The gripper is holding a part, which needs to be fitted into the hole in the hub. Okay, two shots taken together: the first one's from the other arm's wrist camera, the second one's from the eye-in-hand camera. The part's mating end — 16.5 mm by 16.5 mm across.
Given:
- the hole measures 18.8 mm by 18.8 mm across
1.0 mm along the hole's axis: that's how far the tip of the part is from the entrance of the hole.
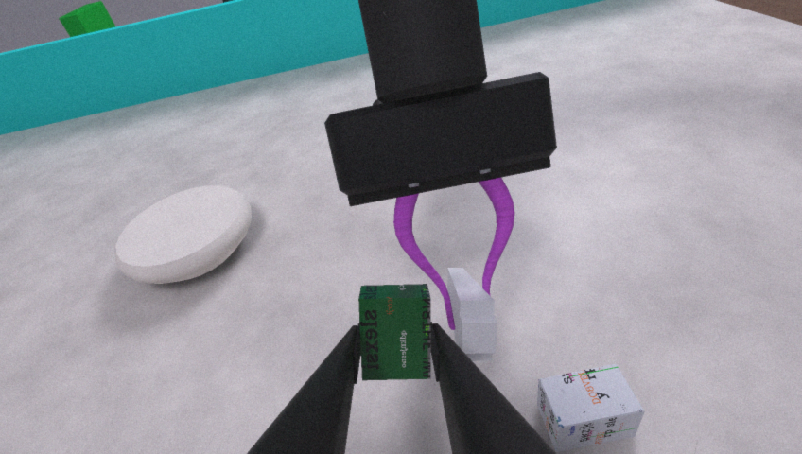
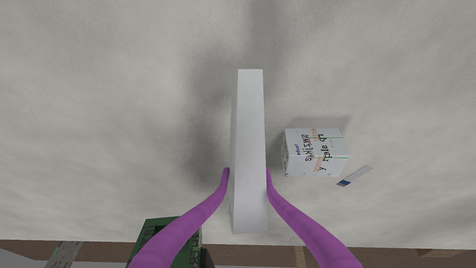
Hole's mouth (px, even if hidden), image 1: [397, 329]
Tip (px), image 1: [479, 338]
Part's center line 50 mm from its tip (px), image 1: [461, 297]
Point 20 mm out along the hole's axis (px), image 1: [397, 311]
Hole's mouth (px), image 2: [170, 238]
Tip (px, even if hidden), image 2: [244, 220]
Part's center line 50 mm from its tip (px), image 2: [245, 132]
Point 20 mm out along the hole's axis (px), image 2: [165, 203]
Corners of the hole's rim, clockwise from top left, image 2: [155, 226], [191, 222], [188, 252], [144, 257]
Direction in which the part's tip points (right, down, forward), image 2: [0.00, 0.95, 0.32]
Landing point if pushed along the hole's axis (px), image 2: [244, 222]
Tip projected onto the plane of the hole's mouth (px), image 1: [479, 339]

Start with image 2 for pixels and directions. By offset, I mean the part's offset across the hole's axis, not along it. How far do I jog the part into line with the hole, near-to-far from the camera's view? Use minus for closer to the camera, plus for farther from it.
-3.9 mm

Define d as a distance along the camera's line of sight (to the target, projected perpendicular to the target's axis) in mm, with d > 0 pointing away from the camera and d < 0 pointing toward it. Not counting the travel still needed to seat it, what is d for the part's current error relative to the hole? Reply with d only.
3.9

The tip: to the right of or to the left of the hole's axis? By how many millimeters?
Right, 38.1 mm

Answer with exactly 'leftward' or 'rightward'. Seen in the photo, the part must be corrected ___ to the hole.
leftward

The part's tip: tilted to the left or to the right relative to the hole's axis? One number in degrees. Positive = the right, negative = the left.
0.0

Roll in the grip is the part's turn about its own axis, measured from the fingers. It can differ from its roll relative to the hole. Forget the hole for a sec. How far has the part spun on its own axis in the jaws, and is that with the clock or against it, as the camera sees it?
10.1 degrees against the clock

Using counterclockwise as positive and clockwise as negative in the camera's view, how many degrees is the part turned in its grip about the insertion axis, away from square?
+10.1°

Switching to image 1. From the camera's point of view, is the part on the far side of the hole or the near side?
The far side

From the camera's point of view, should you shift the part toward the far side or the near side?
The near side
